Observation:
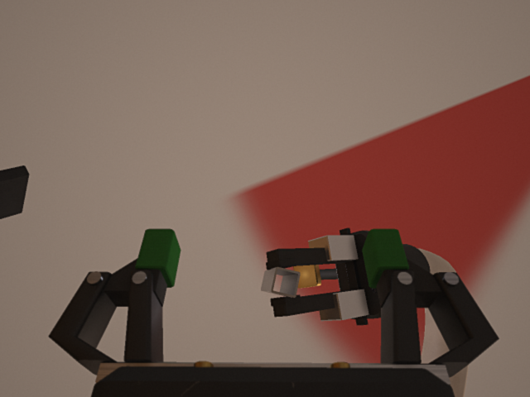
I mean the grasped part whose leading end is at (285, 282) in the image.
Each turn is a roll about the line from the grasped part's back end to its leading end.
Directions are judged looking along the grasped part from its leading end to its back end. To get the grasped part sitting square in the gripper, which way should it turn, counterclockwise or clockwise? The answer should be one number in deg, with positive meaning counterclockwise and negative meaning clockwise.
20
